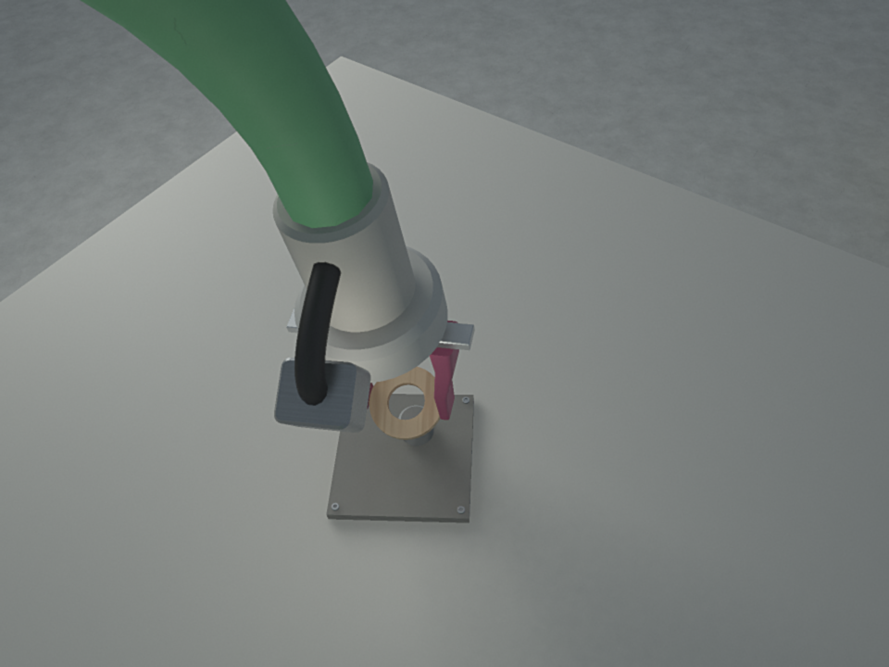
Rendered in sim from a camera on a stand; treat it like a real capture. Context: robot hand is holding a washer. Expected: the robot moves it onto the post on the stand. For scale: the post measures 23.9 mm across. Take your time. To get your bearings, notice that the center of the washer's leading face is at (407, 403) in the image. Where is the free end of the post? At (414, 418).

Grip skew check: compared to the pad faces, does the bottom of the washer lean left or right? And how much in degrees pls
Hard to tell from this view: probably between 14° left and 18° right. A closer look or another angle would help.
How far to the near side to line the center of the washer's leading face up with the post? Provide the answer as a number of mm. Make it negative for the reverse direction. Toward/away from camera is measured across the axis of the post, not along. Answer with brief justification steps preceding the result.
Bottom at (407, 403), post at (414, 418)
Gap along the axis ≈ 14.4 mm
Pushed straight on, it lands at (409, 414)
Its miss has a component of 4.9 px to the far side
Scale that way ≈ 1.22 px/mm
Offset = 4.9 / 1.22 = 4.0 mm
=> 4.0
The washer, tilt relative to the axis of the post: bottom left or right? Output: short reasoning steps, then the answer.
Bottom at (407, 403)
10 mm back along its center line: (404, 399)
If it were straight, that would be at (405, 395)
The difference has a component of 1.9 px left
At about 1.49 px/mm, that's 1.9 / 1.49 = 1.3 mm
Its top leans asin(1.3 / 10) = 7° that way, so its bottom points right
=> Right
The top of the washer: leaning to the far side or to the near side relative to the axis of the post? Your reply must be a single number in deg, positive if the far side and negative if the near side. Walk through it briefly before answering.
Bottom at (407, 403)
10 mm back along its center line: (404, 399)
If it were straight, that would be at (405, 395)
The difference has a component of 3.4 px to the near side
At about 1.24 px/mm, that's 3.4 / 1.24 = 2.7 mm
Its top leans asin(2.7 / 10) = 16° that way, so its bottom points to the far side
=> -16
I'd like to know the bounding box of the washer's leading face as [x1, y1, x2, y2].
[371, 368, 444, 439]
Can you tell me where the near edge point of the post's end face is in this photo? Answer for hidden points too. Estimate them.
(417, 430)
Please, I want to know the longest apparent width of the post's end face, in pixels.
28
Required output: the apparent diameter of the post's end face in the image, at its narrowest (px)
24
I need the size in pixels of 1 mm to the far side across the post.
1.2
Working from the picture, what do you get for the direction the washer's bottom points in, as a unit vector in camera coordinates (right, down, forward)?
[0.13, 0.35, 0.93]
